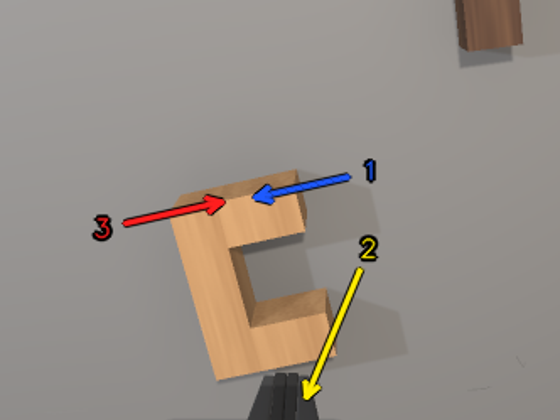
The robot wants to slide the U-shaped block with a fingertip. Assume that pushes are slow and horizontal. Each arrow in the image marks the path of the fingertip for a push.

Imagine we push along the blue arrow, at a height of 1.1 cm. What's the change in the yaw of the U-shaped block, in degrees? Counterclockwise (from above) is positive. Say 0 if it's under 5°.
23
